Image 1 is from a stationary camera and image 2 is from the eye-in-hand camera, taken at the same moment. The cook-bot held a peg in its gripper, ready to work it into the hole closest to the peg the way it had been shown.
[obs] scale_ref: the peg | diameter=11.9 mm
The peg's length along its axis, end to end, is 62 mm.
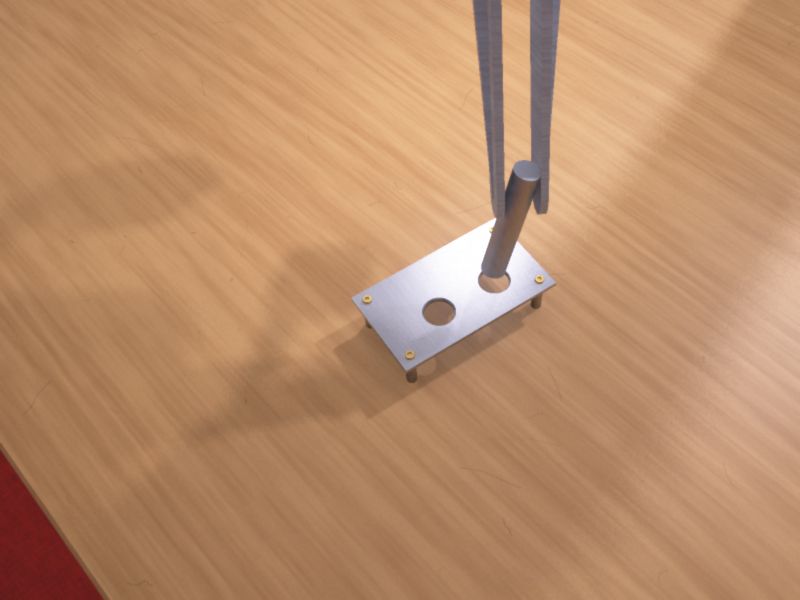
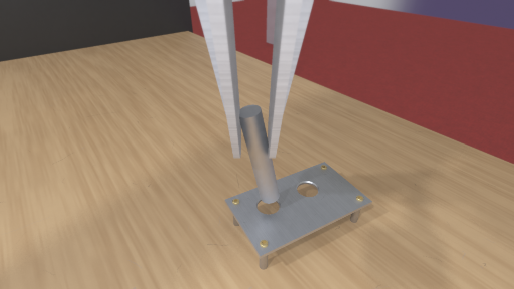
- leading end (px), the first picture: (493, 268)
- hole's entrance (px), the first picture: (494, 279)
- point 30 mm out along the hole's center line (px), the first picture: (496, 239)
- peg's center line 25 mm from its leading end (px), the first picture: (506, 231)
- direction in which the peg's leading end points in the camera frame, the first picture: [-0.14, 0.61, 0.78]
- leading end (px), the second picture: (270, 196)
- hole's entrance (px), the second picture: (268, 205)
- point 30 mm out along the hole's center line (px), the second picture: (269, 168)
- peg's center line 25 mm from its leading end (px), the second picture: (262, 166)
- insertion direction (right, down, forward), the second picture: [0.00, 0.82, 0.57]
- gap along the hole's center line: 8 mm
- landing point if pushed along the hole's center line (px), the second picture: (269, 205)
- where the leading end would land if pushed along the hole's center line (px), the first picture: (492, 279)

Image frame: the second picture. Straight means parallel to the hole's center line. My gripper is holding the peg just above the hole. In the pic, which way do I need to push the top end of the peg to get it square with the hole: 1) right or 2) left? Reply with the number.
1

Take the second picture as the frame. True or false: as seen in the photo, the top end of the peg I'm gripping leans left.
True

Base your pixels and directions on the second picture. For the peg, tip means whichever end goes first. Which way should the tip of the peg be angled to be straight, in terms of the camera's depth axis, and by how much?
Toward the camera, 4°

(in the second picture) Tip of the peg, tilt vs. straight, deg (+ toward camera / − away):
-4°

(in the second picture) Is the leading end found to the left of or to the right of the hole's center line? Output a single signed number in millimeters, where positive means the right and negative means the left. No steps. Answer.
1

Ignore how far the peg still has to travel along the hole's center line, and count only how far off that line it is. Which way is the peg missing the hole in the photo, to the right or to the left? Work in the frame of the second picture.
It's missing it to the right.

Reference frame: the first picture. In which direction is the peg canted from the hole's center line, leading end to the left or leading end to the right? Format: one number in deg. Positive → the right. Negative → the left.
-10

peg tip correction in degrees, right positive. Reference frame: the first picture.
10

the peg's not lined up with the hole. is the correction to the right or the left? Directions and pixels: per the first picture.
to the right

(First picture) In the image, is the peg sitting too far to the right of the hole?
No
